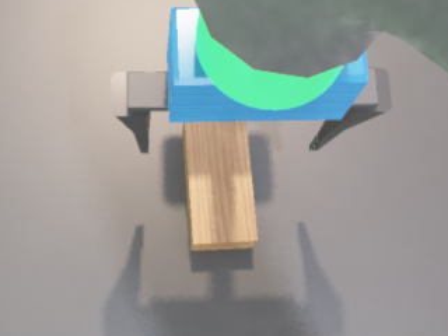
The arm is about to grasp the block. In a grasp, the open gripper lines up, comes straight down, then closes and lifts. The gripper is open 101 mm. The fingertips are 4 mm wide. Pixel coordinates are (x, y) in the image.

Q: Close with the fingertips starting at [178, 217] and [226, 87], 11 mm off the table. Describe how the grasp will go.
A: It slips out as the fingers close.
